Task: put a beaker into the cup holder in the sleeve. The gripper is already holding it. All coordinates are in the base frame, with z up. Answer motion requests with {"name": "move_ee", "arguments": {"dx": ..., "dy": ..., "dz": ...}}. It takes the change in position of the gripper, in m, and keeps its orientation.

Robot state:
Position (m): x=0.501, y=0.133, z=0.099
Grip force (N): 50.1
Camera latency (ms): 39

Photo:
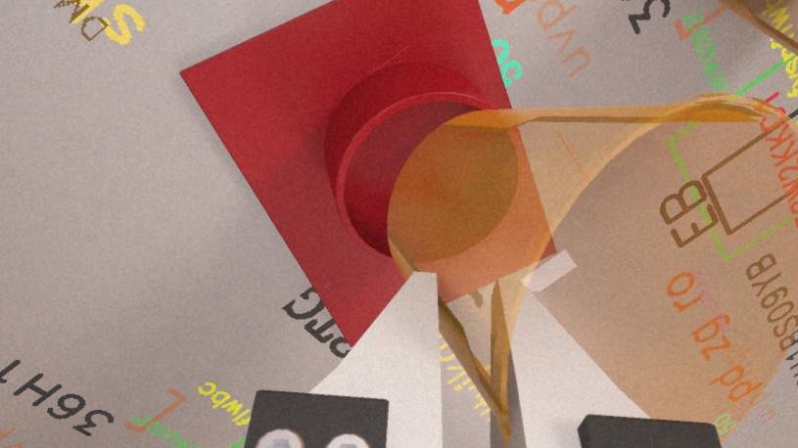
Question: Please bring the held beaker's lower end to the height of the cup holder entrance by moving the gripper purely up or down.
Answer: {"name": "move_ee", "arguments": {"dx": 0.000, "dy": 0.000, "dz": -0.030}}
